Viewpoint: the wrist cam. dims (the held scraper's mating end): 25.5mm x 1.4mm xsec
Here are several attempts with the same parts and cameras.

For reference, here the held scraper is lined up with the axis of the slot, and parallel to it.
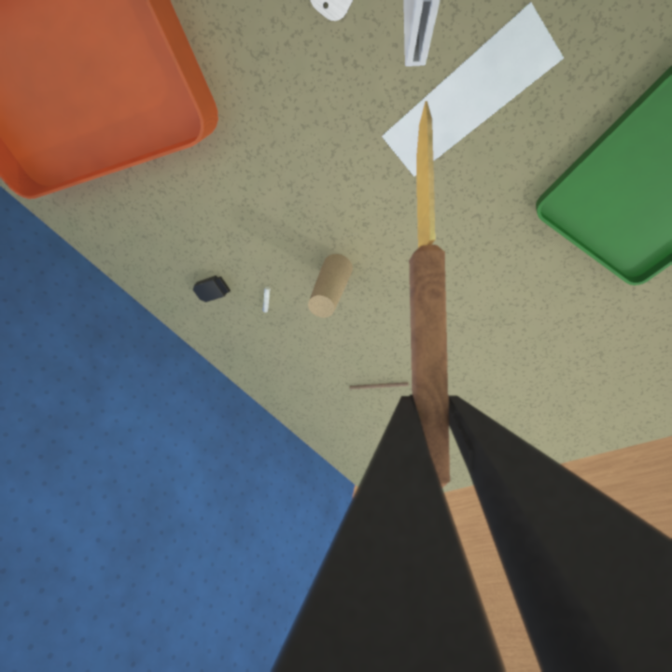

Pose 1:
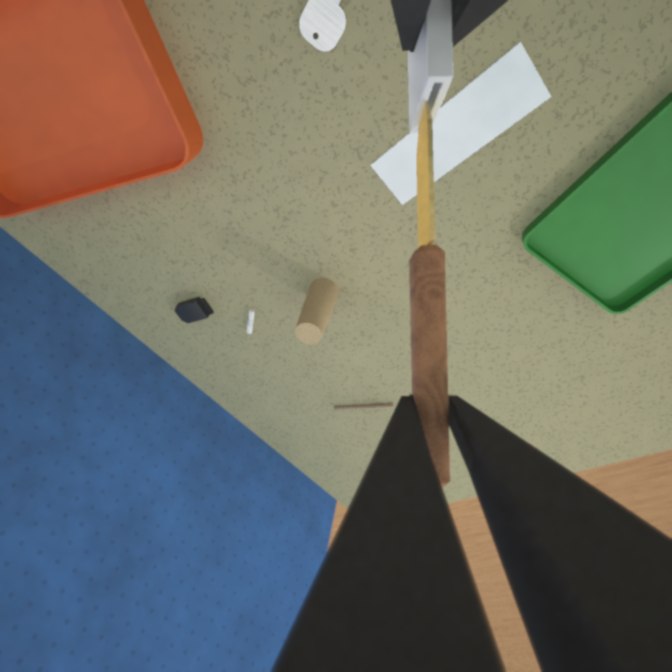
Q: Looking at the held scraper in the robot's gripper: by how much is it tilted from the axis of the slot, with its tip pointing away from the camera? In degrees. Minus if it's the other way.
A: 0
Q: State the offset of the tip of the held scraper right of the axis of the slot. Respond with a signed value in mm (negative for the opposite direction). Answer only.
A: -1.7
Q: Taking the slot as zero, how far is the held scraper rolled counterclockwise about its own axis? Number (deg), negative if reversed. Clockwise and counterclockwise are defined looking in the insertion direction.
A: 3
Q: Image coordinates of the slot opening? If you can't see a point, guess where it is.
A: (428, 108)
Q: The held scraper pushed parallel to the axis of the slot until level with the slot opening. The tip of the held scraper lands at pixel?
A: (422, 112)
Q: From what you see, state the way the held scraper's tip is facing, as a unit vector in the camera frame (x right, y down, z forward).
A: [-0.02, -1.00, 0.01]
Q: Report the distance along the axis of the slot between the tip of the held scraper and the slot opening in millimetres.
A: 0.1 mm

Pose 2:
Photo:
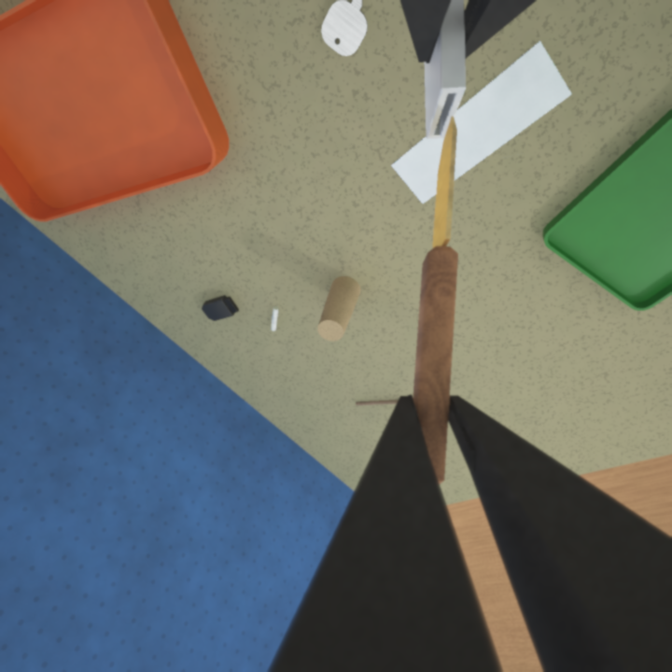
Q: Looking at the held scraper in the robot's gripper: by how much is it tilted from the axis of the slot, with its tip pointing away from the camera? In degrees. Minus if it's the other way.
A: 8
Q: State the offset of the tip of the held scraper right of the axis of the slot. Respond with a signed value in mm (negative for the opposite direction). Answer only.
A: 1.2
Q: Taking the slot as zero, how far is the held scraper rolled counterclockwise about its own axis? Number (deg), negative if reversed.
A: 0
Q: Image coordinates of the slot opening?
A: (443, 116)
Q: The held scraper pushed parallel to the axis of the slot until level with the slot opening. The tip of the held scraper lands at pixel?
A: (448, 122)
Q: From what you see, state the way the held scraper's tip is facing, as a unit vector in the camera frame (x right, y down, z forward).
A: [0.09, -0.99, 0.12]
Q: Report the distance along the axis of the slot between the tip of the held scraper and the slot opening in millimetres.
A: 2.2 mm

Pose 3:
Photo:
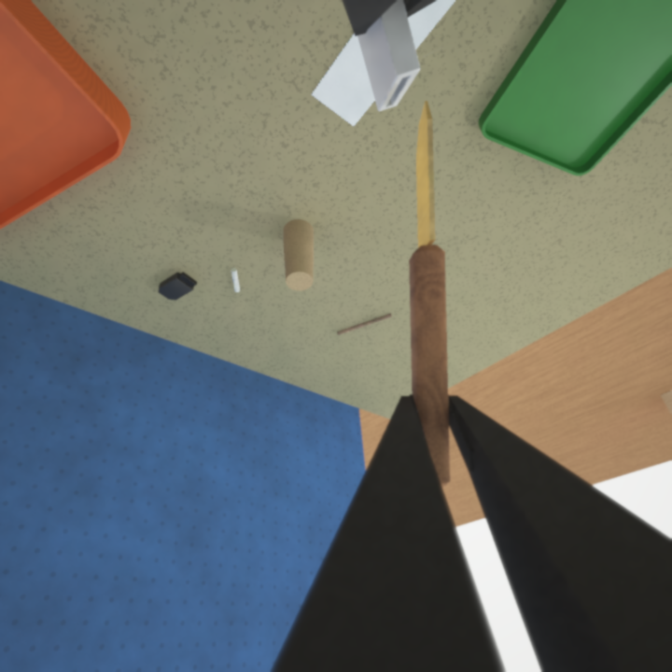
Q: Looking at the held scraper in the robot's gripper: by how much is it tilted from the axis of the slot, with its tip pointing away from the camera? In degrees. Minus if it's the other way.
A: 17
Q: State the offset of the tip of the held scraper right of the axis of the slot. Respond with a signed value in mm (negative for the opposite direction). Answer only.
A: 5.6
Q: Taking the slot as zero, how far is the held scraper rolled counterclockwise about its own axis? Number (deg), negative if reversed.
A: 5
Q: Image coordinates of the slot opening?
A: (397, 93)
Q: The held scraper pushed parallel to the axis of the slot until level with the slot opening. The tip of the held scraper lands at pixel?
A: (416, 87)
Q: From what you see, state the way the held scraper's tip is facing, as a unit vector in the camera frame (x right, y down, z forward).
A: [-0.02, -1.00, 0.01]
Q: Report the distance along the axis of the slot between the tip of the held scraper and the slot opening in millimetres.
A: 7.4 mm

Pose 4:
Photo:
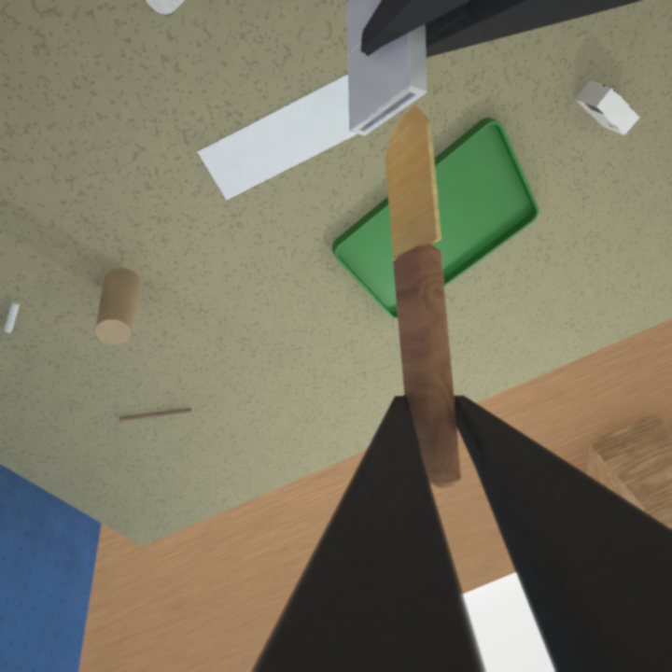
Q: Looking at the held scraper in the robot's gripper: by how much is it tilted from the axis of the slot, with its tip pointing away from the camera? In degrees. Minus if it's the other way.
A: 1
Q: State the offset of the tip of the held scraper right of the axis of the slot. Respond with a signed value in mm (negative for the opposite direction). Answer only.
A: 5.6
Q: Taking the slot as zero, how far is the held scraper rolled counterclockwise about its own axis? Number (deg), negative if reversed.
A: 12
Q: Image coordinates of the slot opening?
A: (384, 114)
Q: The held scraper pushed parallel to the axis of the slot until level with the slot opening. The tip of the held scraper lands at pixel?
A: (403, 106)
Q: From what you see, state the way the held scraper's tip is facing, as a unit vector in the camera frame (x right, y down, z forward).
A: [-0.08, -1.00, 0.03]
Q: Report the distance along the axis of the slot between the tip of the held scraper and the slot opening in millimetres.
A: 3.2 mm

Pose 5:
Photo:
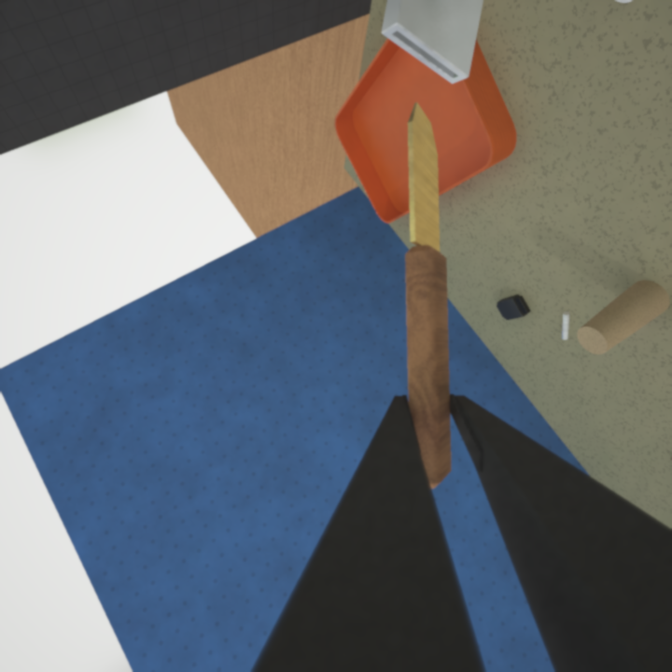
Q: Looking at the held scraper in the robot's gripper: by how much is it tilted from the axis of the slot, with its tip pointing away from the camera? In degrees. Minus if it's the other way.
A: 1
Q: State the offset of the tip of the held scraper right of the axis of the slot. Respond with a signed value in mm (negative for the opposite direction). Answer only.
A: 2.0
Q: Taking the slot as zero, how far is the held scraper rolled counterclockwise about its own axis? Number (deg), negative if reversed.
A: -26
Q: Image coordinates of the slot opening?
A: (426, 56)
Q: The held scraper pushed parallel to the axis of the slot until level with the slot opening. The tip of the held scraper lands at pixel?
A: (433, 59)
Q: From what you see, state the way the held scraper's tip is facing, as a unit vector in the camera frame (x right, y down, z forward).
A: [-0.02, -1.00, 0.01]
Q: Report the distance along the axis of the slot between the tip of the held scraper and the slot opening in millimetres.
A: 15.7 mm

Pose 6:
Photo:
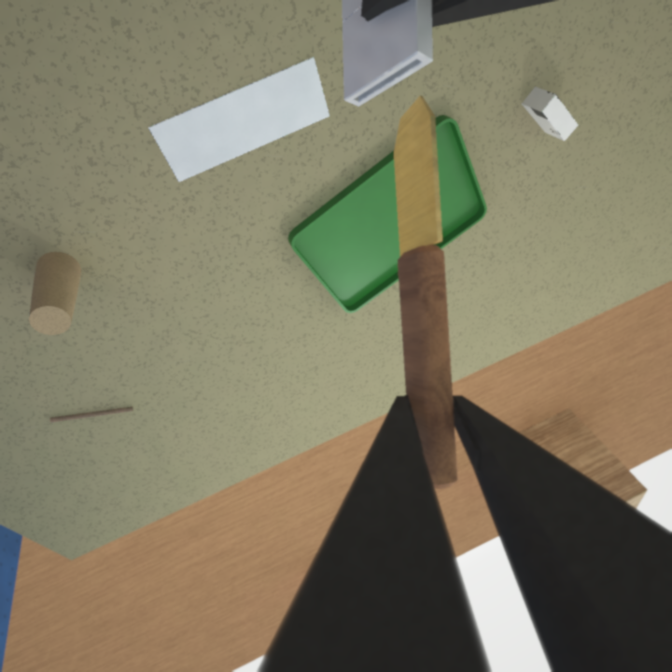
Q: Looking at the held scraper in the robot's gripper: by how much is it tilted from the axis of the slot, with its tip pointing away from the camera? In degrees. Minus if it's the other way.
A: -3
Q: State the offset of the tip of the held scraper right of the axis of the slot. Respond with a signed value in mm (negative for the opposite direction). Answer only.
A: 7.2
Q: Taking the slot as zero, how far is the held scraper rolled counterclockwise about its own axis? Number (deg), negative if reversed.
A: 25
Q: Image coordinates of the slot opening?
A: (385, 82)
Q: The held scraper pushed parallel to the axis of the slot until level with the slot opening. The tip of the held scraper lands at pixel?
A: (409, 69)
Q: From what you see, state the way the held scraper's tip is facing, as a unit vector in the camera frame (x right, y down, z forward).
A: [-0.07, -1.00, -0.04]
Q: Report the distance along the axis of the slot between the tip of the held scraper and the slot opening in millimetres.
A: 10.9 mm

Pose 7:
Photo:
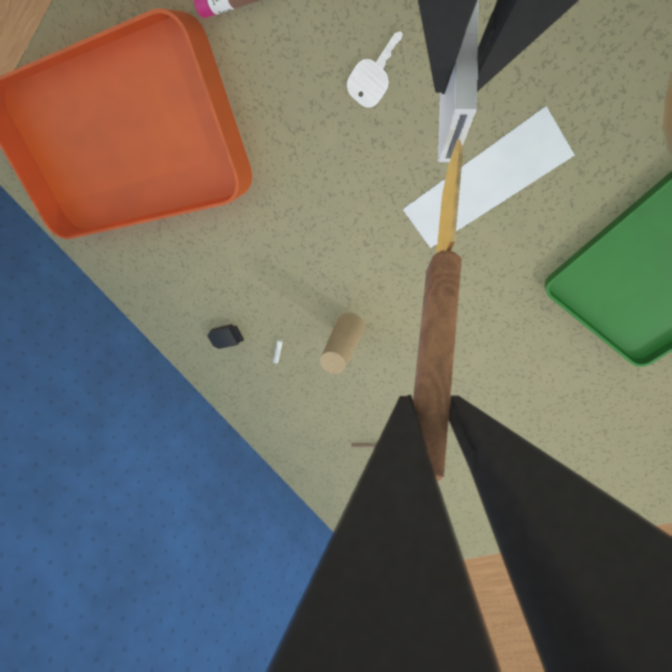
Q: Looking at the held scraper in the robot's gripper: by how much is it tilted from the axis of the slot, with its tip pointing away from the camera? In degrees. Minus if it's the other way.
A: 9
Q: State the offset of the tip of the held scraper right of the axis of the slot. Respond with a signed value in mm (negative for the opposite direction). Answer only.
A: -0.4
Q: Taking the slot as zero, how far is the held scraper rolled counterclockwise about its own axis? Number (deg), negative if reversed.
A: -1
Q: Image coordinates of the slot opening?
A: (455, 139)
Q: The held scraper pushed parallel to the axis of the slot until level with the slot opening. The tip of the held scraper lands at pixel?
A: (453, 143)
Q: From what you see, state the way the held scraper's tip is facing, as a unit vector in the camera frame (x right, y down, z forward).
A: [0.15, -0.96, 0.26]
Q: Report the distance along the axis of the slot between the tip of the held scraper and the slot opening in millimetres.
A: 3.5 mm
